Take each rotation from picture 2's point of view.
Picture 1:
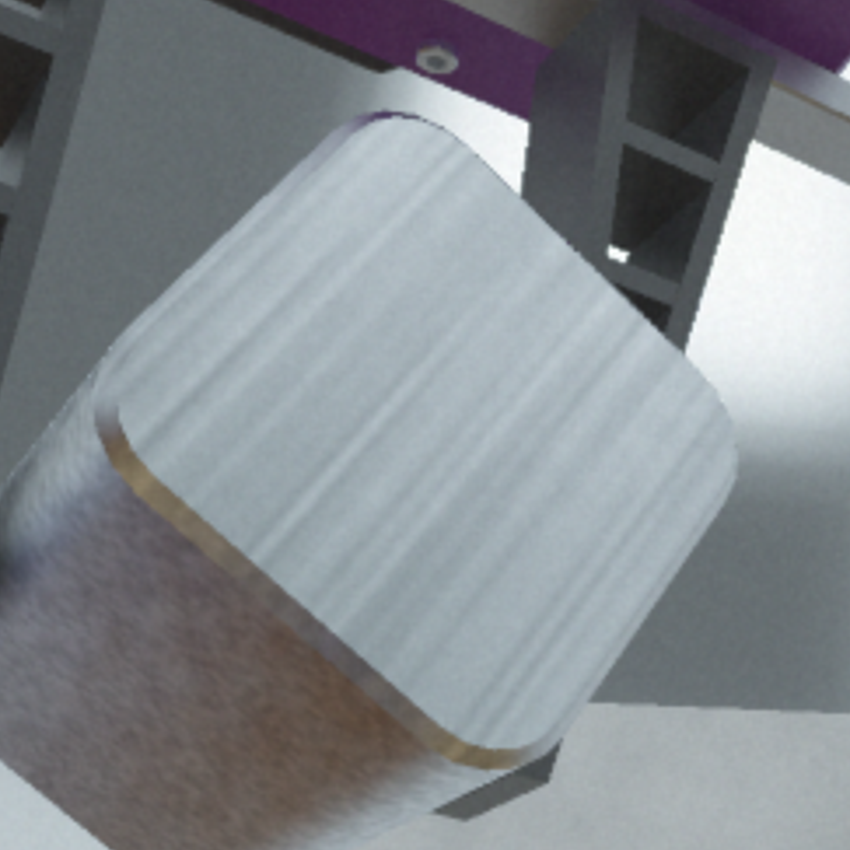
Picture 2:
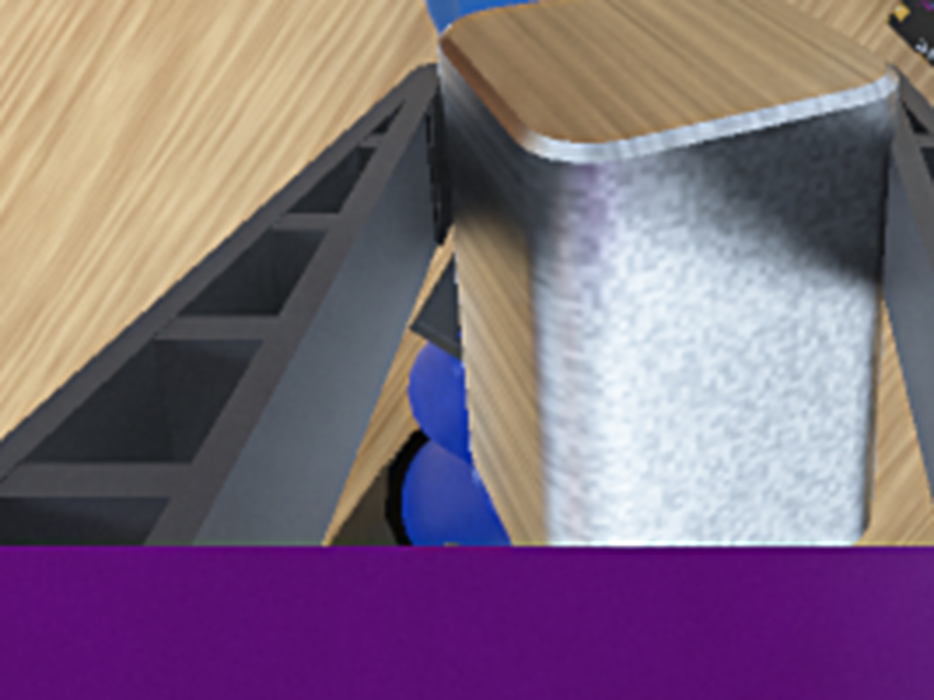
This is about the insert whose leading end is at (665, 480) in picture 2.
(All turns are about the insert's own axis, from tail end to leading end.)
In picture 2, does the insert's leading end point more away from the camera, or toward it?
away
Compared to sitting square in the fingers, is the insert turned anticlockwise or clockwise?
anticlockwise
